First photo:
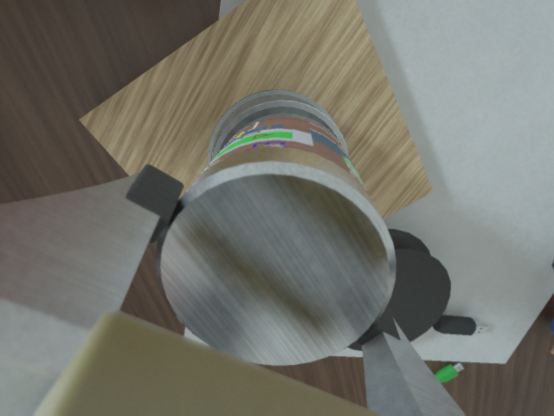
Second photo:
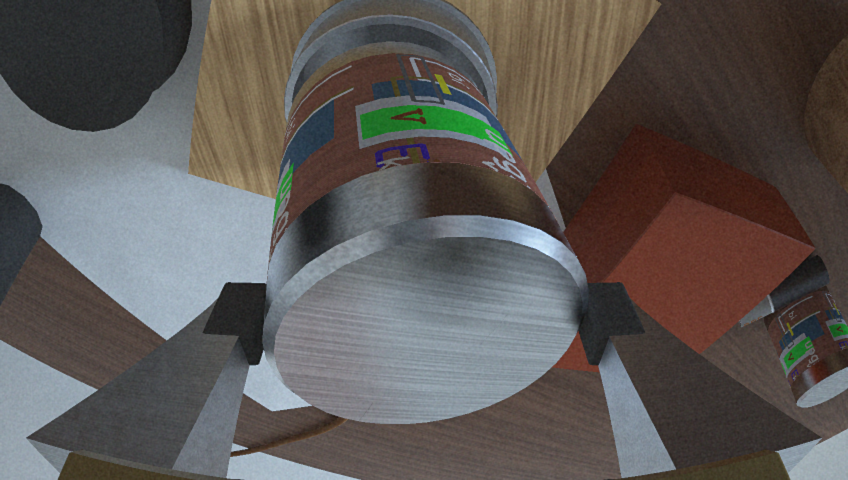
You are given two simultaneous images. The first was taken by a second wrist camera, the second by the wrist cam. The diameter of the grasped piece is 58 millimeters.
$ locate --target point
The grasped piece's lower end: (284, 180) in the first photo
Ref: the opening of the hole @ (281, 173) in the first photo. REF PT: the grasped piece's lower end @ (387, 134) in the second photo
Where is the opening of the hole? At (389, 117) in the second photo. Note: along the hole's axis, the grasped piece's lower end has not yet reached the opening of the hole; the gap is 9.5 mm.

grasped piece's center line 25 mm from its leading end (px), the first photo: (281, 202)
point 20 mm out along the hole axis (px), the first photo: (287, 190)
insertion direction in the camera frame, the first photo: [-0.11, -0.44, 0.89]
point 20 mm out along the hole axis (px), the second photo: (385, 155)
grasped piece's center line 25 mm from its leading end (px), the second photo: (398, 185)
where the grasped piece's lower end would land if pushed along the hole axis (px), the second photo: (389, 117)
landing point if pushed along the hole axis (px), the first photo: (281, 172)

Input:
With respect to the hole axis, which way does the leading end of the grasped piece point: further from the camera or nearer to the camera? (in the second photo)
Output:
further

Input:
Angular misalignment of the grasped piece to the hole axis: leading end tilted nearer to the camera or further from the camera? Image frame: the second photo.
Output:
further

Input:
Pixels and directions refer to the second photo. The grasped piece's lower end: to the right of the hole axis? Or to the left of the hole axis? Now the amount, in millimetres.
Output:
0.0 mm

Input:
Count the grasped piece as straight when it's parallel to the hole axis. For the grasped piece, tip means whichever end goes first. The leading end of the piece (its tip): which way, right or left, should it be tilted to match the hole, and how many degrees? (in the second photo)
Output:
Right, 8.8°

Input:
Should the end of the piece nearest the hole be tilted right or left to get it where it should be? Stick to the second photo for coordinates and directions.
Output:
right

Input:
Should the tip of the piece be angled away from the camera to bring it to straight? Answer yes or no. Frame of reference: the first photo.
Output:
no
